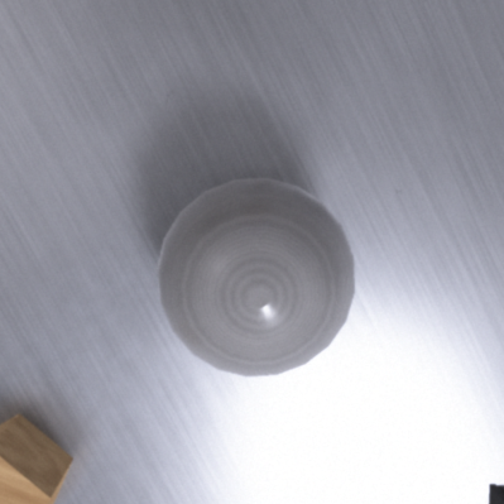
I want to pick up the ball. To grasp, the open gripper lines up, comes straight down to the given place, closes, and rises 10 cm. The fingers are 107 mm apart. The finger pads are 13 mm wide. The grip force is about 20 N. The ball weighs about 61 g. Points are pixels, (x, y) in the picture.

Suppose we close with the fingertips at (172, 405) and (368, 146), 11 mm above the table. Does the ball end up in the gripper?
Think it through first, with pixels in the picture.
Way in: clear.
The fingers overlap it by 46 mm from their tips.
Width at the pads: 57 mm
Once gripped, the pads press on it head-on.
Weight: about 61 g
Center of mass: (255, 276), 6 mm horizontally from the middle of where it's gripped
The pads can hold that.
Answer: Yes.
